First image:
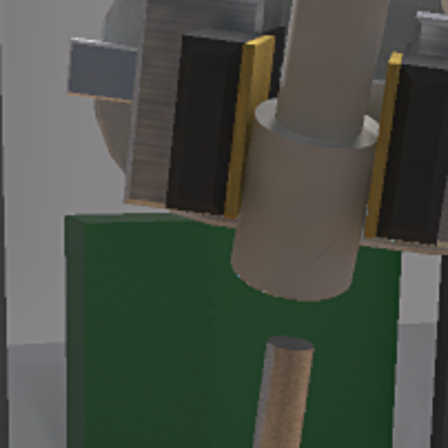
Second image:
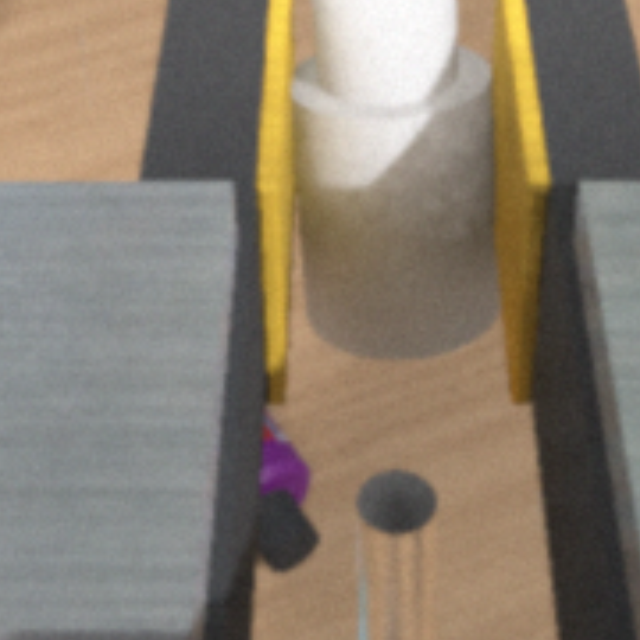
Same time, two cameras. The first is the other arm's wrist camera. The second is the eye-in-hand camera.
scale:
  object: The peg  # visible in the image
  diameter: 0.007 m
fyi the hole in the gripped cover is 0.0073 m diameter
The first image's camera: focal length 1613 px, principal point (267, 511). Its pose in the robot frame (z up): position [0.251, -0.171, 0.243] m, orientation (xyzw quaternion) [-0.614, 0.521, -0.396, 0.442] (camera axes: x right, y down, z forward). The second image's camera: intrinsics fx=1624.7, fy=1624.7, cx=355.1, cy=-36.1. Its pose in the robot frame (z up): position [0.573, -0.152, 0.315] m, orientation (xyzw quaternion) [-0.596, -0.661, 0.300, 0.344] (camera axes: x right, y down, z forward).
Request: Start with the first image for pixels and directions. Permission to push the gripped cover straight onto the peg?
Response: Not yet. Swing the gripped cover's tail end 2 degrees left and 12 degrees away from the camera, pivoting on its leading end. Shift the gripped cover 1.3 mm right and 10.0 mm away from the camera. Then push it straight on.
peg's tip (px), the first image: (290, 343)
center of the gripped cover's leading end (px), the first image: (291, 271)
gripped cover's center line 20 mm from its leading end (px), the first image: (316, 137)
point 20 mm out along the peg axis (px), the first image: (309, 210)
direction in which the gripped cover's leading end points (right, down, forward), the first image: [-0.16, 0.81, 0.57]
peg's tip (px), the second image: (396, 501)
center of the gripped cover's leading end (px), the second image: (403, 308)
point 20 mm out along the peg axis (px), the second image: (396, 332)
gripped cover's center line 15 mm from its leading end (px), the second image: (393, 153)
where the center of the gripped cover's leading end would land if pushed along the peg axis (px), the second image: (403, 414)
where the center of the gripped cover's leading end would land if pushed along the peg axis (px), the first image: (278, 361)
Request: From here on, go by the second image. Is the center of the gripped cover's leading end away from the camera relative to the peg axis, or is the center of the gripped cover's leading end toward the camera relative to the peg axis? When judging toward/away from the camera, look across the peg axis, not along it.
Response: away
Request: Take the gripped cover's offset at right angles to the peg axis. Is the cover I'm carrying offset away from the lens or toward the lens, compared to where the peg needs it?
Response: It's offset away from the lens.
